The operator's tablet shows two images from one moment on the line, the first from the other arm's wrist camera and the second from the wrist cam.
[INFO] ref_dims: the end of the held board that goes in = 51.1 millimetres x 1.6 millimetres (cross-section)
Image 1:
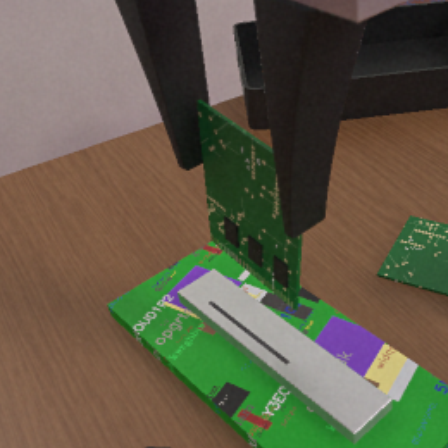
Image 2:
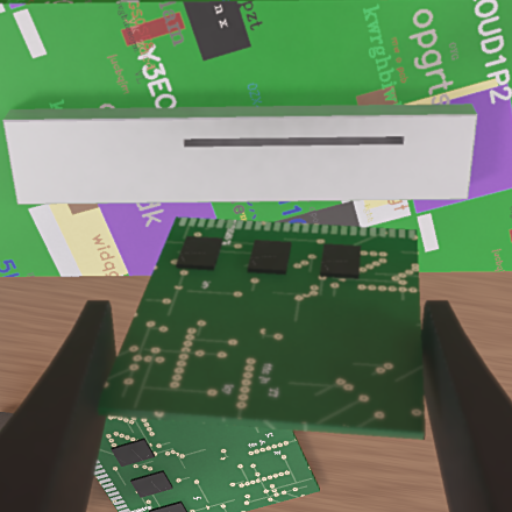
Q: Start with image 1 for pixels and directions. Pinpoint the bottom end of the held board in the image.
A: (252, 273)

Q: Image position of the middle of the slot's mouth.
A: (247, 331)

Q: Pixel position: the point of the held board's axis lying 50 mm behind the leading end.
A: (249, 170)

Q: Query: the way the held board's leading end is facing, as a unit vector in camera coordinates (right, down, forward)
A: [-0.05, 0.64, 0.77]

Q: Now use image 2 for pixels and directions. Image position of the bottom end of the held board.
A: (294, 225)

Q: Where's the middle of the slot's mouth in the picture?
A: (293, 141)

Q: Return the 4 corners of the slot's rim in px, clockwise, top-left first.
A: (183, 138), (403, 136), (403, 144), (184, 147)

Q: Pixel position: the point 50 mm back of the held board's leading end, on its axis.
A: (268, 368)

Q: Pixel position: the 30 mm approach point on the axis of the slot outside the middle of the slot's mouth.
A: (297, 197)

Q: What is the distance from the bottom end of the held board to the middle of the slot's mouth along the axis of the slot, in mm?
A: 28.9 mm

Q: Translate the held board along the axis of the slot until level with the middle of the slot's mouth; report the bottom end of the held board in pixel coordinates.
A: (291, 169)

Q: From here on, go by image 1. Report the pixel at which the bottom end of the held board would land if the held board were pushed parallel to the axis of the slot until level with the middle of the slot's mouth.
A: (260, 322)

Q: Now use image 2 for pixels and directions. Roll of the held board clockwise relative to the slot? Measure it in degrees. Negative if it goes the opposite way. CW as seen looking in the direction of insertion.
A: +1

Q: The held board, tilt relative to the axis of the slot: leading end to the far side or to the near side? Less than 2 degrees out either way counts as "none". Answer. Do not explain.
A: none

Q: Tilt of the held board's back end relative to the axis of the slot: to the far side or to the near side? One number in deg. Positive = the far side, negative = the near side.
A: +1

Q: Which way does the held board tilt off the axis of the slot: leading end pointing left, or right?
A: Right

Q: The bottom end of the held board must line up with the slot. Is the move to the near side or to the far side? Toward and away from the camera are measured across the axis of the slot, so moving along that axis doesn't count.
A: Near side

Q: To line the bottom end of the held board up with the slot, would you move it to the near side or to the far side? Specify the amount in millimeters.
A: Near side, 7.0 mm
